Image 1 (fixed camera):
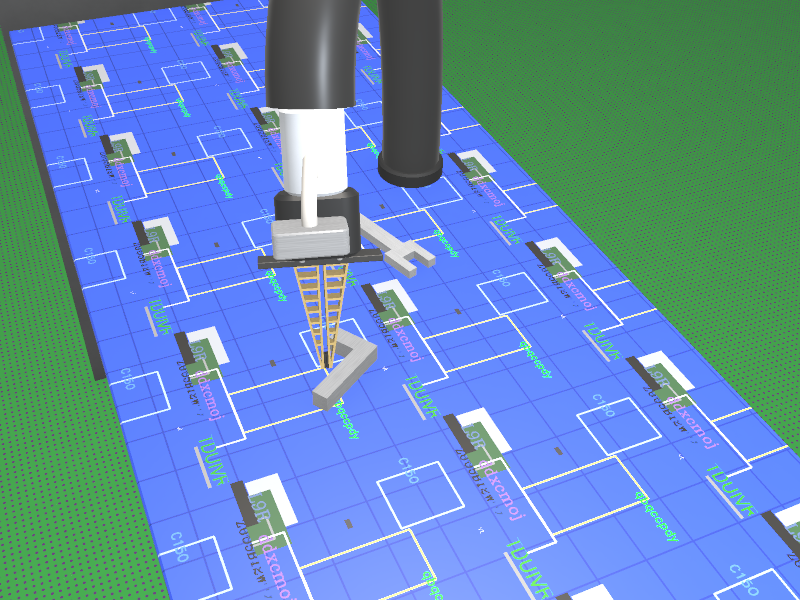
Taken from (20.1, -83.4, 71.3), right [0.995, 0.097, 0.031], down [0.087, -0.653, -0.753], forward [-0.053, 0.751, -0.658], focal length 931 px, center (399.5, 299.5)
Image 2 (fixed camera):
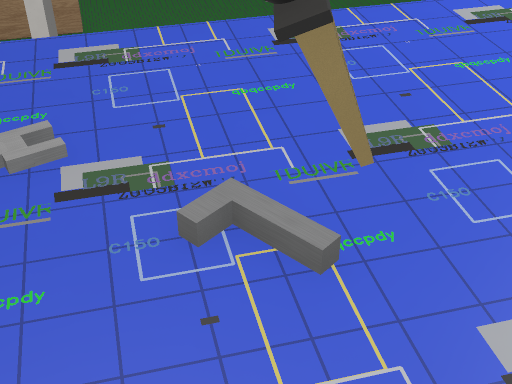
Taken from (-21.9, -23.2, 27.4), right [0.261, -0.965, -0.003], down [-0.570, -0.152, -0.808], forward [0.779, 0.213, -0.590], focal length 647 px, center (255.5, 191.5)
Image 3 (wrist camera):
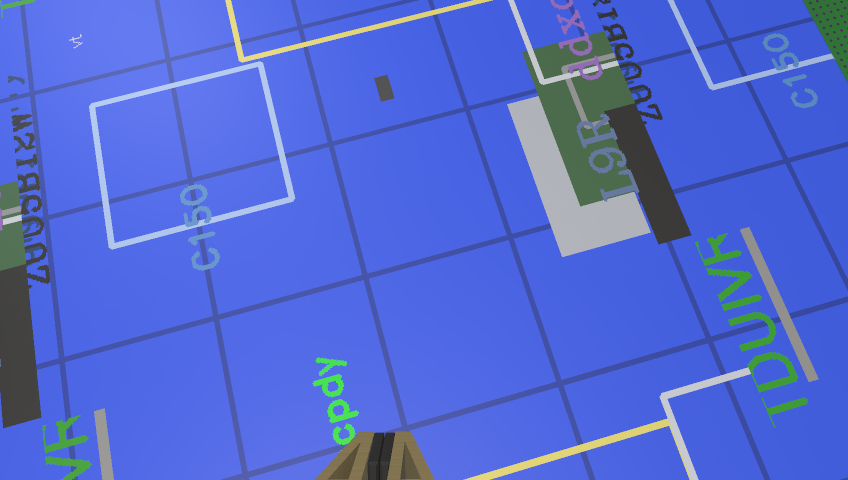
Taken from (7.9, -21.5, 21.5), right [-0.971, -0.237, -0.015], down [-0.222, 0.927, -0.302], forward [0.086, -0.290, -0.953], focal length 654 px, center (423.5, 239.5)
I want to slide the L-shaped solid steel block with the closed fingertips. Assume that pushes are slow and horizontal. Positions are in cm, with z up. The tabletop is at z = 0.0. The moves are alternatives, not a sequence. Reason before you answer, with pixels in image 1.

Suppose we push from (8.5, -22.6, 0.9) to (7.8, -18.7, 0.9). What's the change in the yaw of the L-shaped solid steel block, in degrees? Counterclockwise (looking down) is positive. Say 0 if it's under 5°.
Center of mass: (346, 366)
Path: (322, 423) to (321, 393)
Looking along the push, its line passes 2.7 cm left of the center of mass.
Pushing on the left turns it clockwise.
Answer: -10

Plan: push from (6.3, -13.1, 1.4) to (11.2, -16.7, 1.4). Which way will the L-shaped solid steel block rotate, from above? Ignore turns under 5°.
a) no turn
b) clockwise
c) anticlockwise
Center of mass: (346, 366)
Path: (315, 351) to (357, 379)
Looking along the push, its line passes 0.8 cm right of the center of mass.
Pushing on the right turns it counterclockwise.
Answer: c
